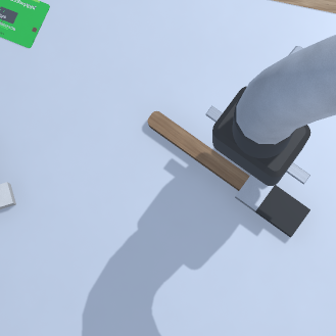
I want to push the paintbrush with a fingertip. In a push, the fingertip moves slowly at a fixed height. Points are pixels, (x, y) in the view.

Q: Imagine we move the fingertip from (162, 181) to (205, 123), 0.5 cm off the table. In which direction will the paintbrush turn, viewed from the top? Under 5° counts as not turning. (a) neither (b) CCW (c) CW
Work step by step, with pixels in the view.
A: In the view, it goes mostly up.
The center of mass is at (236, 177).
The push's line passes left of the center of mass.
Pushing up, left of the center of mass, turns it clockwise.
Answer: c
